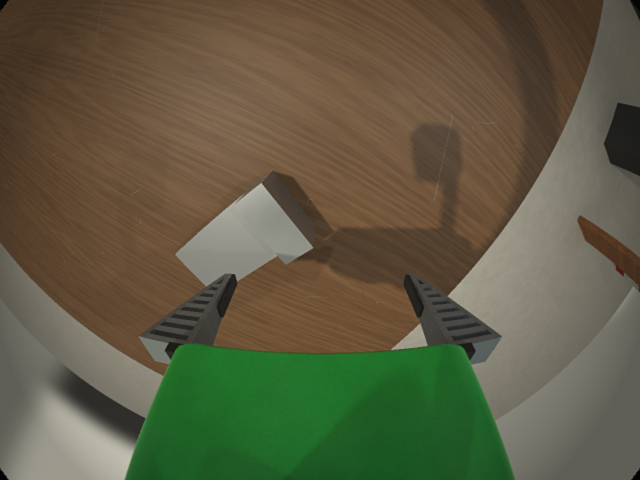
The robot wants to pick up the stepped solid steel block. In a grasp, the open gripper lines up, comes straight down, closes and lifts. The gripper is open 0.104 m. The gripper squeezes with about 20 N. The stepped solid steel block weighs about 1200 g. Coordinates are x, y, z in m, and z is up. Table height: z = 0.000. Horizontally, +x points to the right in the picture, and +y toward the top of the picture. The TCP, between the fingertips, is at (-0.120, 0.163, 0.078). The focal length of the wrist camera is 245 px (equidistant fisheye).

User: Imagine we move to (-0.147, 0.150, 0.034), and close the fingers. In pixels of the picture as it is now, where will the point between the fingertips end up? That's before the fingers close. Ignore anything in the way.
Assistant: (285, 258)

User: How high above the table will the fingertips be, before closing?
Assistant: 0.034 m

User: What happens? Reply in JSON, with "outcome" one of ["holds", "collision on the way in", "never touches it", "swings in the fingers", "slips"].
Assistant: {"outcome": "slips"}
